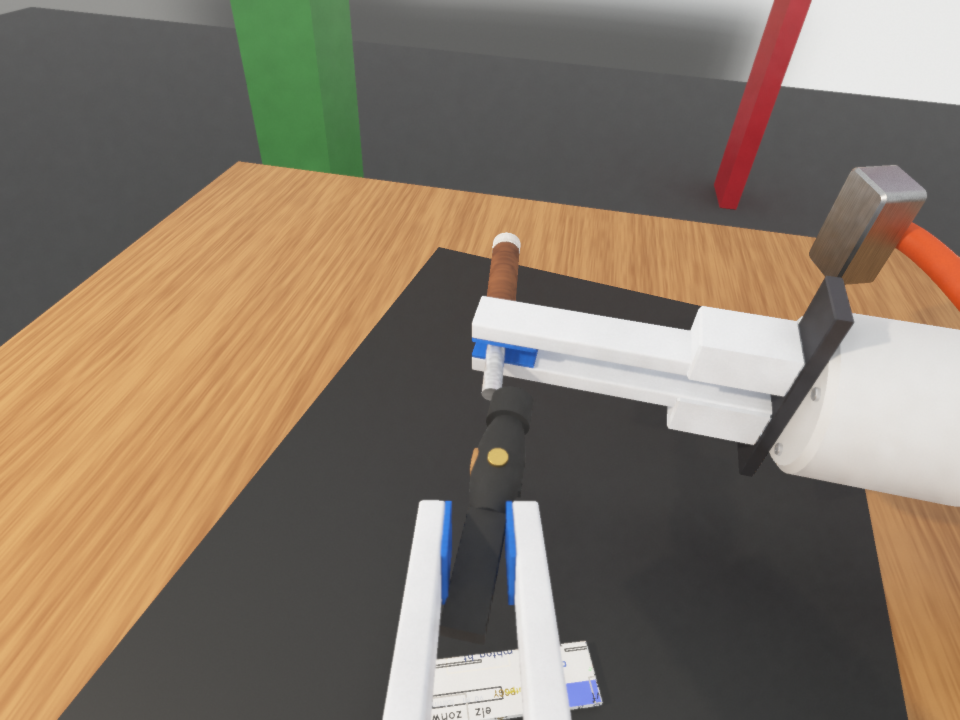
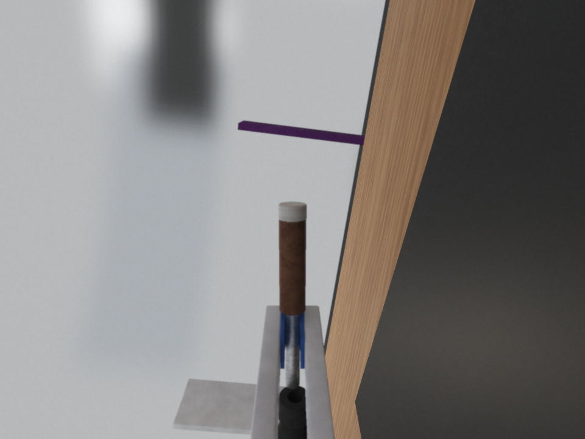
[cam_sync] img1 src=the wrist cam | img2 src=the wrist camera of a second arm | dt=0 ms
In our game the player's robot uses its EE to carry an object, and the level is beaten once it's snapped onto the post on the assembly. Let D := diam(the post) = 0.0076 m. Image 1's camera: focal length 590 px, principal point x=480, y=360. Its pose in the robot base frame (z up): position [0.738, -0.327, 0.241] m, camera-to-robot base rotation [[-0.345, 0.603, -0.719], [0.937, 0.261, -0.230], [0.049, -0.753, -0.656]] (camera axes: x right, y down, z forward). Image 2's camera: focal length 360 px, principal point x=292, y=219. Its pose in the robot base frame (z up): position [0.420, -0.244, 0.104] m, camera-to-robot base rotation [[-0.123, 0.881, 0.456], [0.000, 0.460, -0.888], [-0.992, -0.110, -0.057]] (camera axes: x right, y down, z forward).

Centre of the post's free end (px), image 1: x=491, y=394
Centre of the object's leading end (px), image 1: x=512, y=400
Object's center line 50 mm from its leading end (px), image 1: x=488, y=514
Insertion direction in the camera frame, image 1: [0.09, -0.74, 0.67]
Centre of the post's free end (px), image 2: x=292, y=384
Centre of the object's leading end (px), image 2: x=294, y=396
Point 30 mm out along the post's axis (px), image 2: x=292, y=432
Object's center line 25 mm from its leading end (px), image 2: x=292, y=434
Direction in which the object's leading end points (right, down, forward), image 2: [0.04, -0.95, -0.32]
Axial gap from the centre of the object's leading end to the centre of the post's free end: 1.1 mm
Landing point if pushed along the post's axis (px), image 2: x=294, y=395
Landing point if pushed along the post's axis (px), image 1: x=513, y=398
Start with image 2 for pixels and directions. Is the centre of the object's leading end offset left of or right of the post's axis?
Right
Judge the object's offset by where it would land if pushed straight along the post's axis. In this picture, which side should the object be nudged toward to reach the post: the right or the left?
It should be nudged toward the left.
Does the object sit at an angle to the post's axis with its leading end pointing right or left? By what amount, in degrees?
Right, 3°
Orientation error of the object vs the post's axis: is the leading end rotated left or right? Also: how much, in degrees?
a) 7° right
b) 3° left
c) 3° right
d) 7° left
c
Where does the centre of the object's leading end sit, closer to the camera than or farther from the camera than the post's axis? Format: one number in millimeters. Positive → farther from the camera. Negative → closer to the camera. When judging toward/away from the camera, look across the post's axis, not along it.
-8.3
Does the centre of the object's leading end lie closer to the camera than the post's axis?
Yes
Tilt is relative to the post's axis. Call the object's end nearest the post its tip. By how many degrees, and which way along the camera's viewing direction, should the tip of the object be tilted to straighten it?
6° away from the camera
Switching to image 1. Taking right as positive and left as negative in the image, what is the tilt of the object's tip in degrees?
6°
